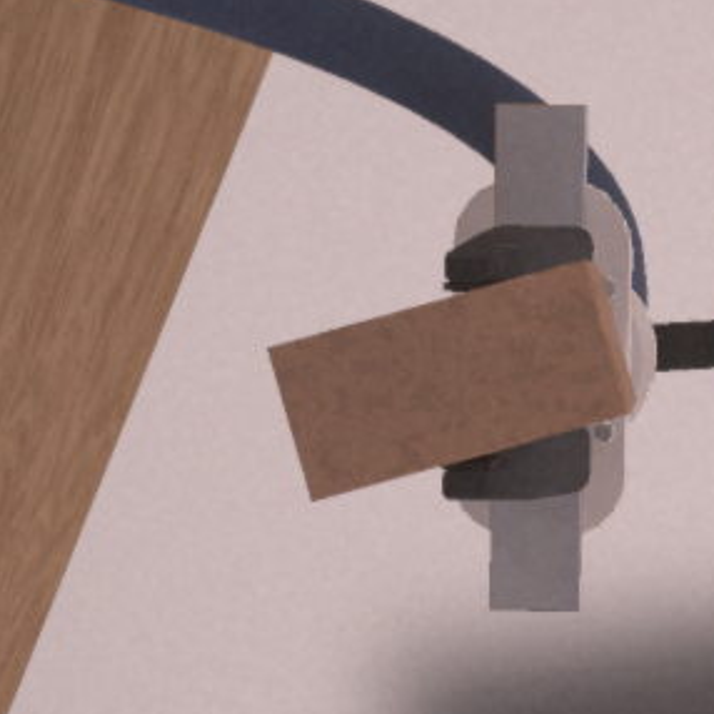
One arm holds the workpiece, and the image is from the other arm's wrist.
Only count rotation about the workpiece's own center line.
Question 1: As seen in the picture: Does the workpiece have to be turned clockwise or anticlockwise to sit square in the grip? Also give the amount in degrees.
Clockwise, 17°
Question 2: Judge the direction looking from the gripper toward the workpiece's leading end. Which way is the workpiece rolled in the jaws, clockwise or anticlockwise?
Clockwise
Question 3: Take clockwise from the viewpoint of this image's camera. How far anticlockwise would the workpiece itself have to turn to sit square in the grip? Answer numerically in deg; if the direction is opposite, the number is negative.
-17
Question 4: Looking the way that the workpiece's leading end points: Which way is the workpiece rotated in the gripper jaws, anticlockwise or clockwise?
Clockwise
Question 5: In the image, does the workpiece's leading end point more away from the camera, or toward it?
Toward
